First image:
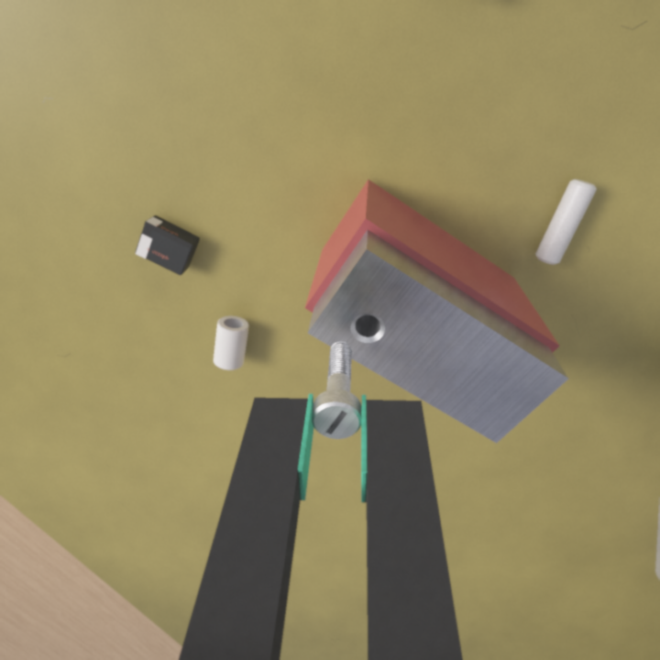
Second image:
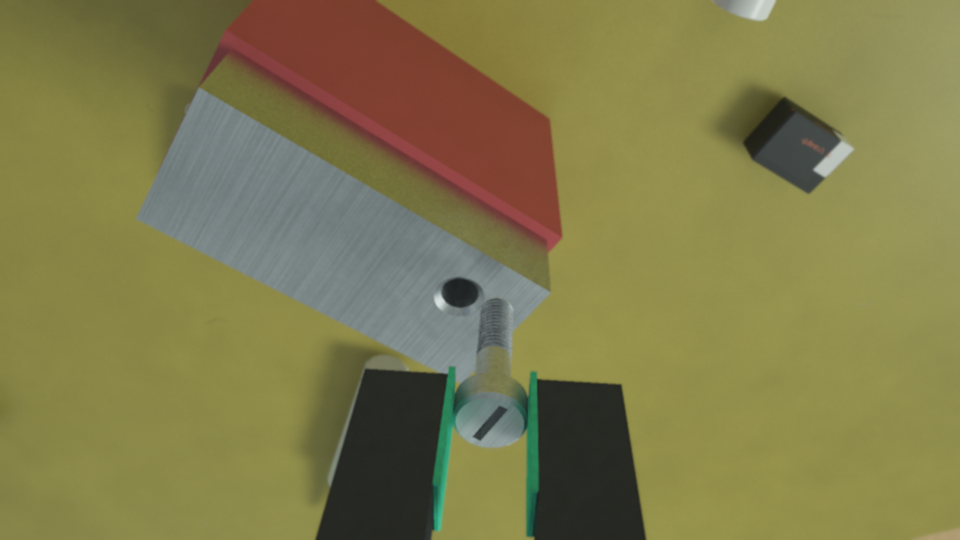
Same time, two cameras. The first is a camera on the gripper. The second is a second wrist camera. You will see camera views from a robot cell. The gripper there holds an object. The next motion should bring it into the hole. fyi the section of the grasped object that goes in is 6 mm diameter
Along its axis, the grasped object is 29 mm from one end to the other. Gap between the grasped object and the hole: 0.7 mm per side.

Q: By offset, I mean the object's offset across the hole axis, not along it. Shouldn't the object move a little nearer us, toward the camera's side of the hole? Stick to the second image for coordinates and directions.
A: No
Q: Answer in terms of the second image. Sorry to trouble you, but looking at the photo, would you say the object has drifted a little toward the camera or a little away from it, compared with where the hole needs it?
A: toward
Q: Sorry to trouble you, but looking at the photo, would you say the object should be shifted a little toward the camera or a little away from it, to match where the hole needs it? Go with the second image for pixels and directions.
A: away
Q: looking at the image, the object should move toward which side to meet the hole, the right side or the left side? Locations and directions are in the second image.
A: the left side
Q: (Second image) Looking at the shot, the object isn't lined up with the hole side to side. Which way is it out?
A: Right
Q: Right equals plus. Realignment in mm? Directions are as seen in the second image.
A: -7.1 mm
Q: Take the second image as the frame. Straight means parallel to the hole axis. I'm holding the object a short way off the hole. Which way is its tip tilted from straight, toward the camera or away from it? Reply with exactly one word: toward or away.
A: away
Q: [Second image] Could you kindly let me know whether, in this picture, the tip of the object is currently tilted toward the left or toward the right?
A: The tip is tilted toward the right.
